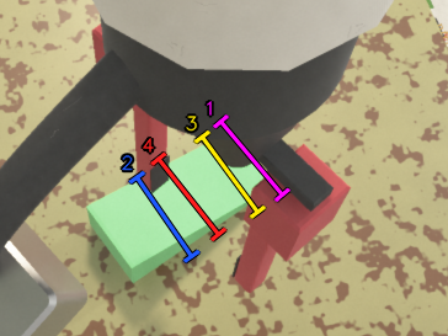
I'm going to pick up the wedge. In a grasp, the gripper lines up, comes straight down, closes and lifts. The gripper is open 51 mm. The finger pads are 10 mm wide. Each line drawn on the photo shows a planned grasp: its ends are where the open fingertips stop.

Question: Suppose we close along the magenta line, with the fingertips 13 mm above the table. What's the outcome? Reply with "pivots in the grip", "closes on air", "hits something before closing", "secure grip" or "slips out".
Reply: closes on air
